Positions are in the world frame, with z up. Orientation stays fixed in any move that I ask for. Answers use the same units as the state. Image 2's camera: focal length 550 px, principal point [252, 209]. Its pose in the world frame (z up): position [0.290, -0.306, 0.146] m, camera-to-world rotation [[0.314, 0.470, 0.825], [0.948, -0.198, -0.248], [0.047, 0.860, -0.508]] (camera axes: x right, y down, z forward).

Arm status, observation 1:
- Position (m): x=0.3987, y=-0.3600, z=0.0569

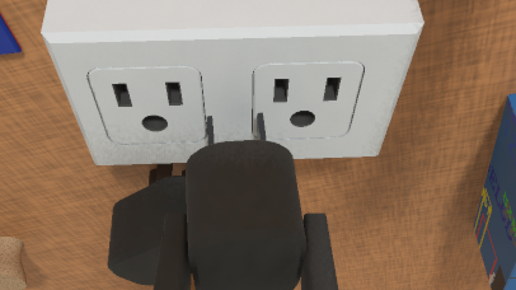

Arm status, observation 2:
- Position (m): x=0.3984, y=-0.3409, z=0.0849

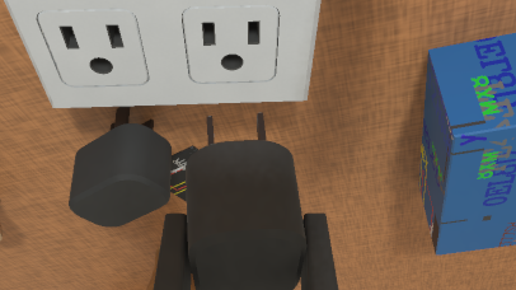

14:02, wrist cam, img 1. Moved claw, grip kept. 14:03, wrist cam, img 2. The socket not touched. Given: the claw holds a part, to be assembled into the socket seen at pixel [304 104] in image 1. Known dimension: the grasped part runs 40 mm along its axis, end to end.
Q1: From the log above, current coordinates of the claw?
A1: x=0.3984, y=-0.3409, z=0.0849
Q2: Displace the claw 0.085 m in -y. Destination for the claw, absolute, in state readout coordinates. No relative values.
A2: x=0.3984, y=-0.4259, z=0.0849
